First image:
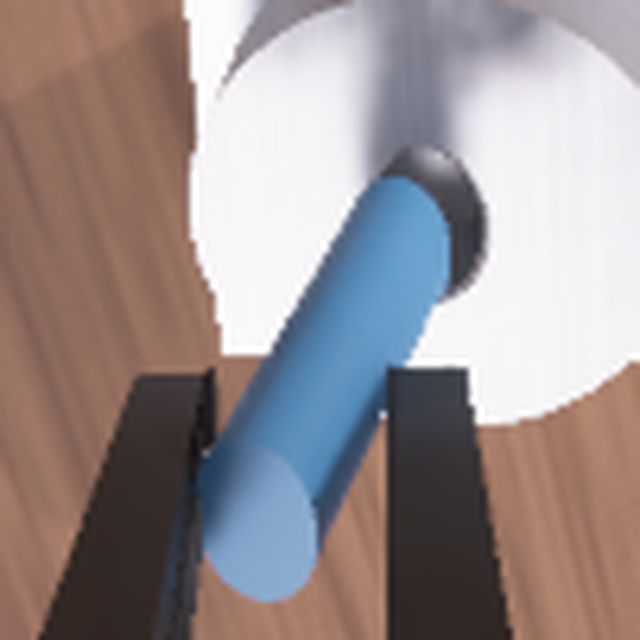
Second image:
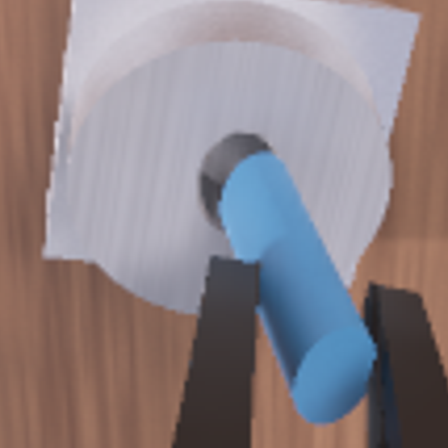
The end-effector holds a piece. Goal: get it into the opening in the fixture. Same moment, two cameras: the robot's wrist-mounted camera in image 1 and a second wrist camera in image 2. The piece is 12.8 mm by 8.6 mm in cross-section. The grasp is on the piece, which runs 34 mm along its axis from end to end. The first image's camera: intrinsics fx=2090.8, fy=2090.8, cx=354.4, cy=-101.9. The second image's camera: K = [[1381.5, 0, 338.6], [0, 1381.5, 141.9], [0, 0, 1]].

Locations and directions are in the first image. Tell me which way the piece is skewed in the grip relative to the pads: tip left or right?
right

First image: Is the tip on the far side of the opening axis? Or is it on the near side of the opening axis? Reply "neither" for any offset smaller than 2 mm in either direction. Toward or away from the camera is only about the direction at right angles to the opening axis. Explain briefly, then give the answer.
The first image: tip at (398, 246), opening at (425, 227)
The second image: tip at (255, 197), opening at (239, 182)
Let g be the gap along the axis, d the offset away from the first image's camera, and s the offset to the right in the first image
s ≈ -1.8 mm
In the first image it looks 1.9 mm out along the axis: 0.53 g + 0.85 d + 0.01 s = 1.9
In the second image it looks 2.0 mm out along the axis: 0.53 g - 0.76 d - 0.38 s = 2.0
Solving: g = 3.0 mm, d = 0.4 mm
So: neither

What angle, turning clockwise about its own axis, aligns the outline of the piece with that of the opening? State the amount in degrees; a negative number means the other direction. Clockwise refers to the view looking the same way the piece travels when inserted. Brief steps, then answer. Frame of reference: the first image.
Across its tip, its midline runs from (347, 240) to (450, 253)
Matched to the opening, that would run from (347, 240) to (450, 252)
So it's rolled about 1° clockwise
So: -1

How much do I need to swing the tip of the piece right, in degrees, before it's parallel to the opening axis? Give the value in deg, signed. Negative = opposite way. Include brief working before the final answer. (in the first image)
Tip at (398, 246)
30 mm back along its center line: (274, 484)
If it were straight, that would be at (352, 490)
The difference has a component of 78.5 px left
At about 15.1 px/mm, that's 78.5 / 15.1 = 5.2 mm
Its back end leans asin(5.2 / 30) = 10° that way, so its tip points right
So: -10

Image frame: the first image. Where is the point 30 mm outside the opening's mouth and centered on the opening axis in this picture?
(385, 462)

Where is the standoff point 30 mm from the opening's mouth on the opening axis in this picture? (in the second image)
(255, 333)

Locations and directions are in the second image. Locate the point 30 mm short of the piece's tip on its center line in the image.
(324, 353)

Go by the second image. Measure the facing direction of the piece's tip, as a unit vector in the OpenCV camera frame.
[-0.29, -0.51, 0.81]

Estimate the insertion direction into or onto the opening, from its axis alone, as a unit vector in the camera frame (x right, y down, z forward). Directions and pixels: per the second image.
[-0.12, -0.50, 0.86]

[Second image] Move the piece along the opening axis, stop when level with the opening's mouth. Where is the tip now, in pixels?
(253, 184)

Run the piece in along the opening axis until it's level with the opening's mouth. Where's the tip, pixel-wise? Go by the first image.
(402, 226)
